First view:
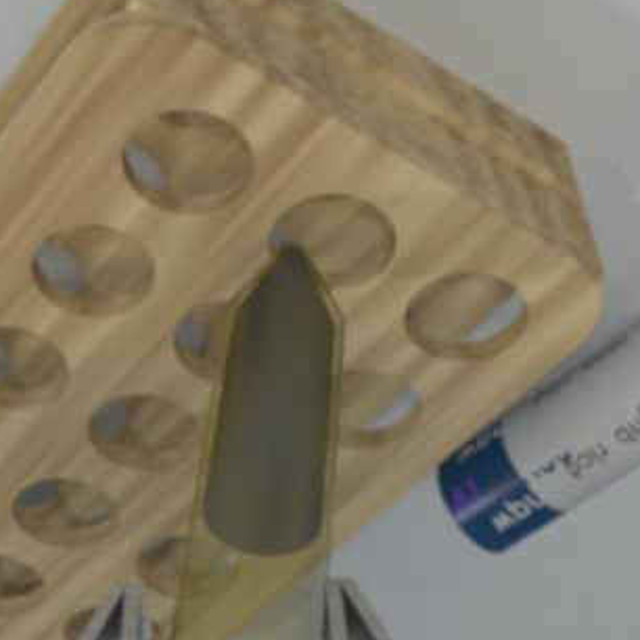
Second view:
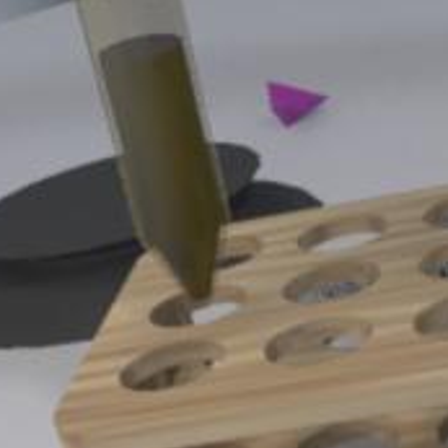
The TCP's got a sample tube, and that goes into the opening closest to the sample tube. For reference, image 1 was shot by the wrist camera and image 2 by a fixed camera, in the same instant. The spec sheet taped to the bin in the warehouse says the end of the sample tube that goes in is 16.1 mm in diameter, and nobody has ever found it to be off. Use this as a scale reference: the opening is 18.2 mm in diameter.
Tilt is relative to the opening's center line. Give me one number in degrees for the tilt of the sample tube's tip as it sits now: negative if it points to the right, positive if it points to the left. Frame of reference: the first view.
-5°
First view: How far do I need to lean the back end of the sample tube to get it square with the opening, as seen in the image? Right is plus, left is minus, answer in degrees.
5°
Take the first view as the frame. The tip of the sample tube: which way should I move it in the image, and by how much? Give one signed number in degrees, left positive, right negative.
5°
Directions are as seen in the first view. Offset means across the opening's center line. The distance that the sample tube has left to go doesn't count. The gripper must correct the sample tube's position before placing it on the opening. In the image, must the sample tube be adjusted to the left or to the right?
To the right
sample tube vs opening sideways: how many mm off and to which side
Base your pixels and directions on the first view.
6 mm, left
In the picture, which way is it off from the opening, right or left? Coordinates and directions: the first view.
left
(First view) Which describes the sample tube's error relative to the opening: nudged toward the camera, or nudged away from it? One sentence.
It's nudged toward the camera.
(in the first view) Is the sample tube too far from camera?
No
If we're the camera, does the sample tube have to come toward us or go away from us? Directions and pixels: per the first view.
away from us
